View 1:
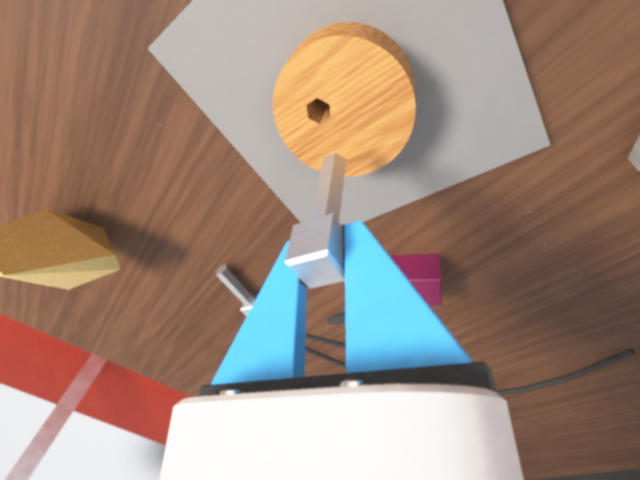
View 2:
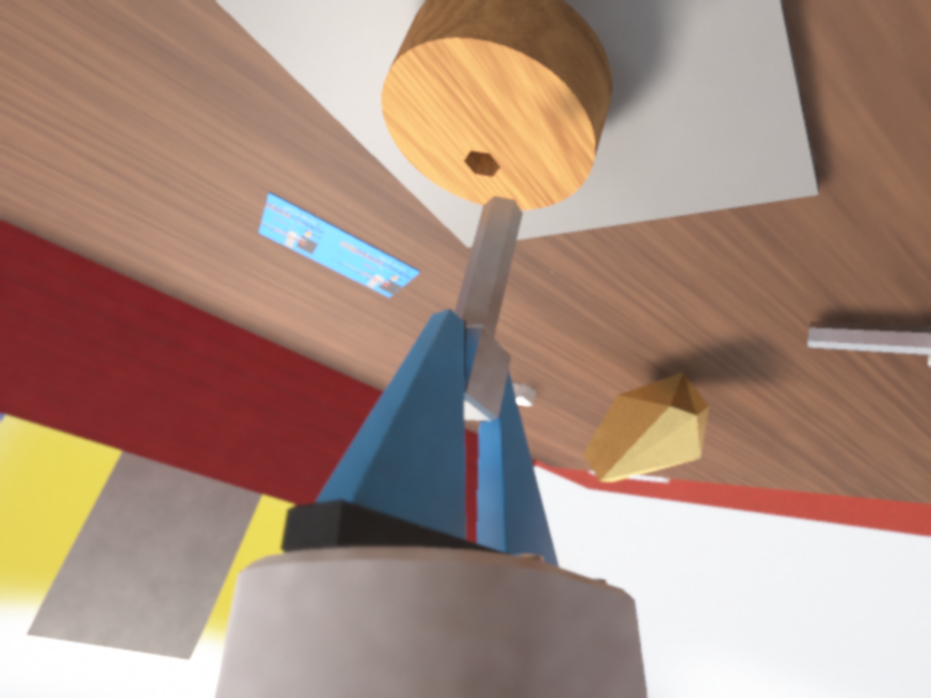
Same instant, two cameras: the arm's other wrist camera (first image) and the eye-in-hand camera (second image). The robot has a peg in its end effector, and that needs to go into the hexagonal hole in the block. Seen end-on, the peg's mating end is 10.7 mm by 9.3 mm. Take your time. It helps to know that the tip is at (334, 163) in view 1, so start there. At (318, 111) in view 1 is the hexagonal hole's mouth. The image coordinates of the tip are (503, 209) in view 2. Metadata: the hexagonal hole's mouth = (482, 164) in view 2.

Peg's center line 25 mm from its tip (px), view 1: (328, 204)
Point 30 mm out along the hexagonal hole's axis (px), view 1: (303, 145)
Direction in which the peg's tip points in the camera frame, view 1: [0.12, -0.75, 0.66]
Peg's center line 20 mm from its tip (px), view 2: (487, 273)
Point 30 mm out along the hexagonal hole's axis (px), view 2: (450, 248)
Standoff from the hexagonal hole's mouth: 21 mm
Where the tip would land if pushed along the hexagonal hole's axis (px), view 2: (524, 148)
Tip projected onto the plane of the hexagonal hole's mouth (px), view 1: (341, 139)
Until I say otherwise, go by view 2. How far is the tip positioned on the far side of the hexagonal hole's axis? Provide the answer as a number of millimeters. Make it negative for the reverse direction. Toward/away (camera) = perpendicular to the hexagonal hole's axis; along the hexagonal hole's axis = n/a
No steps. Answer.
-13
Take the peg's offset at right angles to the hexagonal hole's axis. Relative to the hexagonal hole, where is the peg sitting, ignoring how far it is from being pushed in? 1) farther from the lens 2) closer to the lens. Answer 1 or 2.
2
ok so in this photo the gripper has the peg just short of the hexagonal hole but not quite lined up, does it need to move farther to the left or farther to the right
farther to the left
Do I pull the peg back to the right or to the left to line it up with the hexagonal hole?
left
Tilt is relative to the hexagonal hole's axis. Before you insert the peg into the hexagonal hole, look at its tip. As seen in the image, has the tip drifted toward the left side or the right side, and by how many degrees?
The left side, 3.9 degrees
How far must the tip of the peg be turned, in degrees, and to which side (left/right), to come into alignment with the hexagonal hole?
3.9 degrees, right
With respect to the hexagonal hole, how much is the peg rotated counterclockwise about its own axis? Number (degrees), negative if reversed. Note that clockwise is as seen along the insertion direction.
-7.7
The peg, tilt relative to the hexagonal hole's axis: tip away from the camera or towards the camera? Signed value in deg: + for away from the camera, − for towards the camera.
4.2
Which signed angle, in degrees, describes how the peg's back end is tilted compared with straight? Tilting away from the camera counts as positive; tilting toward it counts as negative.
-4.2°
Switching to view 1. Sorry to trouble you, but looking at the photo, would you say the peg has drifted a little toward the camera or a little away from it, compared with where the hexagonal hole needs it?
away
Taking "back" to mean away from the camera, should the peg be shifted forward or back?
forward
